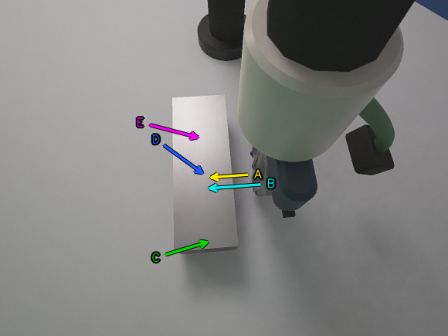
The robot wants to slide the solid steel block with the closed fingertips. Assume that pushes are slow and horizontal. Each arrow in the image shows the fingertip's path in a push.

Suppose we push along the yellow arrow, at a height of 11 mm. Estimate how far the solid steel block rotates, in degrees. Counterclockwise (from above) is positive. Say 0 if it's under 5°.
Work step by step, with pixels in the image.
The push goes from (247, 174) to (211, 177).
In the image, it goes mostly left.
The center of mass is at (203, 173). Projected to the push's height, it's at (204, 177).
The push's line passes through the center of mass.
Pushing left, through the center of mass, slides it with almost no turn.
Answer: 0
